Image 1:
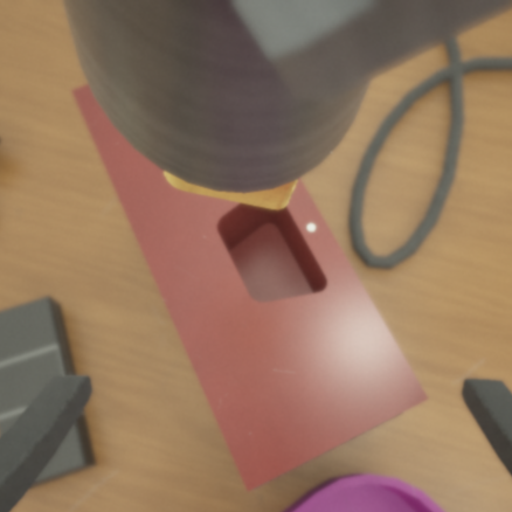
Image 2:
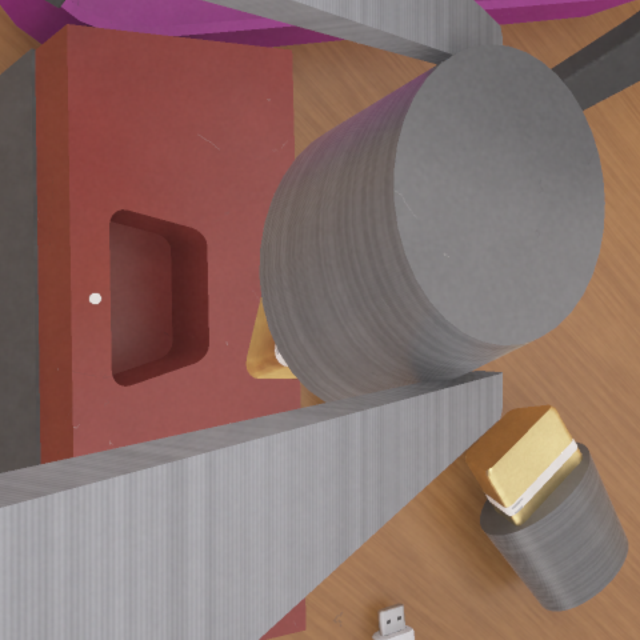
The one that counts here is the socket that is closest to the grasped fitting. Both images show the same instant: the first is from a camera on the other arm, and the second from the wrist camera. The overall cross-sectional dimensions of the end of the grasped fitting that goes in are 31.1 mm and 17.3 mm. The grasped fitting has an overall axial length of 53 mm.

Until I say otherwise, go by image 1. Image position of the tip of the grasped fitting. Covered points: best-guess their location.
(220, 113)

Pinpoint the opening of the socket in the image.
(267, 247)

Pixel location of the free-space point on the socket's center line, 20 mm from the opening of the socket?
(265, 204)

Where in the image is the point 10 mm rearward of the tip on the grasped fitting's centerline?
(223, 68)

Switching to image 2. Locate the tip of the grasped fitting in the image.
(316, 291)

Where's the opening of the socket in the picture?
(160, 296)

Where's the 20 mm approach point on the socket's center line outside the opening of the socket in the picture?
(200, 295)

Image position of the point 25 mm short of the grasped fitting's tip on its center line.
(390, 251)

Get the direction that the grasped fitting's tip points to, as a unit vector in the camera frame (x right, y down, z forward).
[-0.50, 0.25, 0.83]

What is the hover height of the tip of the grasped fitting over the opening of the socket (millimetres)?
50.1

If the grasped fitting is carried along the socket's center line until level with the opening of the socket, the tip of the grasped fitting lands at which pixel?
(194, 294)

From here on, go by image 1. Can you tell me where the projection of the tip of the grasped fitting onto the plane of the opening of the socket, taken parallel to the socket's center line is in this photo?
(243, 258)

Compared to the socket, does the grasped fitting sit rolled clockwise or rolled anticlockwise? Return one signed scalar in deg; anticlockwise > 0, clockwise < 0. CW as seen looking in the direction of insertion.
-19

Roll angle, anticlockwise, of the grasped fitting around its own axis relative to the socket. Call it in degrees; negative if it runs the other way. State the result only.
-19

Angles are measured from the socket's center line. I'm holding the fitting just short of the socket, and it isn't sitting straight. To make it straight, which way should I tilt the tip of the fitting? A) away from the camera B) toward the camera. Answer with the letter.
B

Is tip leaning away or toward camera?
away

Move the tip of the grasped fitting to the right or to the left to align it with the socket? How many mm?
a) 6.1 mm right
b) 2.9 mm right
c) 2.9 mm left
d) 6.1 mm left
a

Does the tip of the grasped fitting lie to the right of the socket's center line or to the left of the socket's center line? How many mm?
6.1 mm left

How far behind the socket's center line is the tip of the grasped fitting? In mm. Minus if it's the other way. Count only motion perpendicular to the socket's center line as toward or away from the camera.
-2.3

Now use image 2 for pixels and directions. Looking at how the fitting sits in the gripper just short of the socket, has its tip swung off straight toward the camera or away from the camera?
Its tip has swung 4° away from the camera.

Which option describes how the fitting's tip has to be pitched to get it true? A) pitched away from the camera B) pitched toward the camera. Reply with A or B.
B

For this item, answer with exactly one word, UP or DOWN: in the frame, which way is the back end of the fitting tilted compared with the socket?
UP
